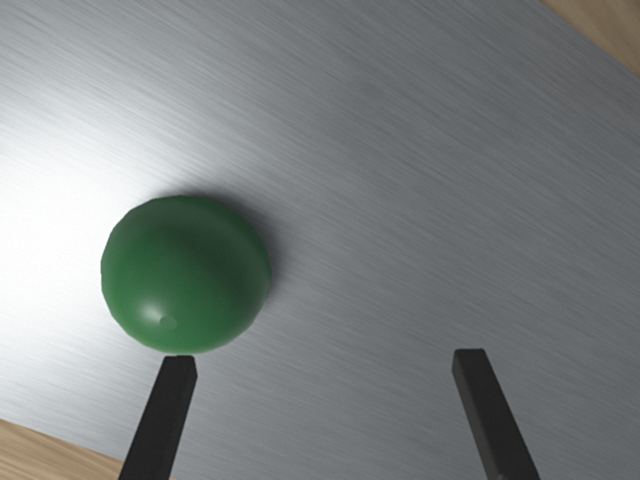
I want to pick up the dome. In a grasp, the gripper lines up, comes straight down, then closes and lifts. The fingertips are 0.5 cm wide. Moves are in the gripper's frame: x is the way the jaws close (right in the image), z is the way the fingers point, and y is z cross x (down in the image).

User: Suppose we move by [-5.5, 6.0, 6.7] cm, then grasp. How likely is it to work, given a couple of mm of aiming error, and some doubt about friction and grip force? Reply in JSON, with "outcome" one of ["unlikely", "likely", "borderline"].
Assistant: {"outcome": "unlikely"}

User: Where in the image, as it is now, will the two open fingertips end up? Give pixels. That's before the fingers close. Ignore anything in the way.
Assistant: [118, 363] and [267, 360]
